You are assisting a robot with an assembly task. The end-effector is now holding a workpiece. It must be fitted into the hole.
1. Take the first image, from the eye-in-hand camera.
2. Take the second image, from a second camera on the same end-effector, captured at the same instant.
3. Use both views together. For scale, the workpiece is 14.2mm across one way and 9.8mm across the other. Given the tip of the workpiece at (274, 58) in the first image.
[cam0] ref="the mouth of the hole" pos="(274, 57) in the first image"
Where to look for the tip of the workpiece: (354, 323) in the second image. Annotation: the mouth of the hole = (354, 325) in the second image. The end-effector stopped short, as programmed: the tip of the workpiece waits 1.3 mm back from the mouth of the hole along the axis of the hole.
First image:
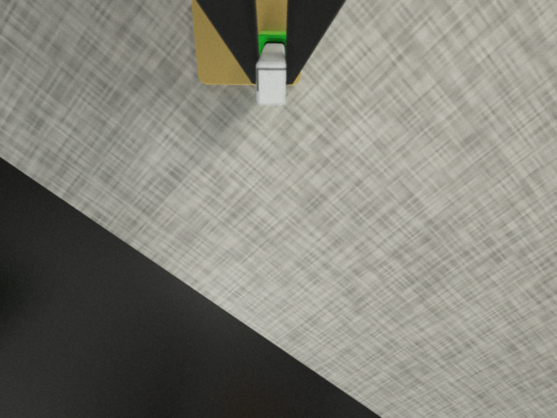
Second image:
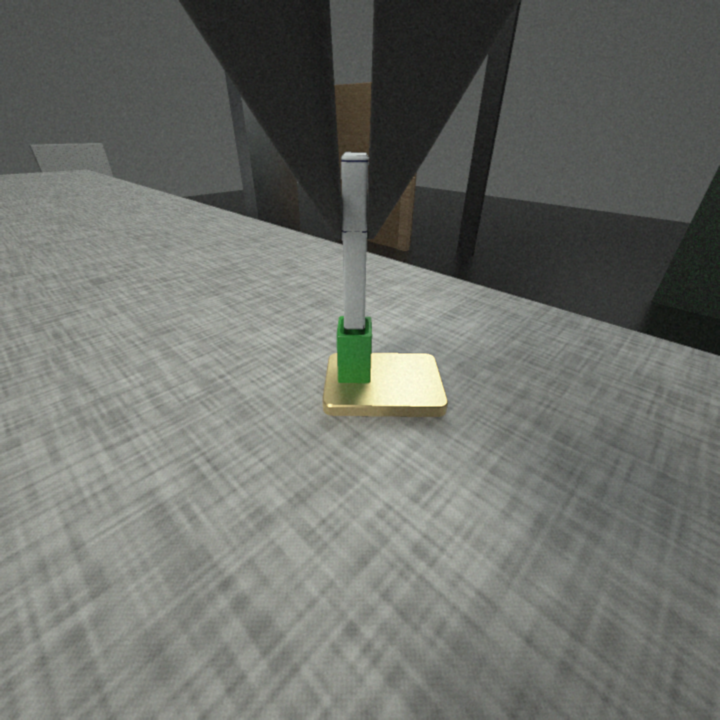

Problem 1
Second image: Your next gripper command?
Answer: It's lined up and straight, so push it straight in.
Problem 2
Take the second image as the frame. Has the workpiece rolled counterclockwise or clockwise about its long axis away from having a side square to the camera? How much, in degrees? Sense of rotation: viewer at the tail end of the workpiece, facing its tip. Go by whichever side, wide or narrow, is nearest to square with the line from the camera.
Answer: 1° clockwise
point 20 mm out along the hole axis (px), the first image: (273, 63)
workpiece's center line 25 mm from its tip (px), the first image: (273, 65)
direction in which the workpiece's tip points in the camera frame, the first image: [0.01, -0.48, 0.88]
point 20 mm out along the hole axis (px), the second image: (354, 287)
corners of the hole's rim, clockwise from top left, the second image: (344, 318), (365, 318), (365, 333), (343, 333)
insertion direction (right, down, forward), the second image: [-0.01, 0.83, 0.55]
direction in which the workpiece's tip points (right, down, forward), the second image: [-0.01, 0.83, 0.56]
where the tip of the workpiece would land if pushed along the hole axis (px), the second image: (354, 325)
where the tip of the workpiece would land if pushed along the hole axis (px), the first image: (274, 58)
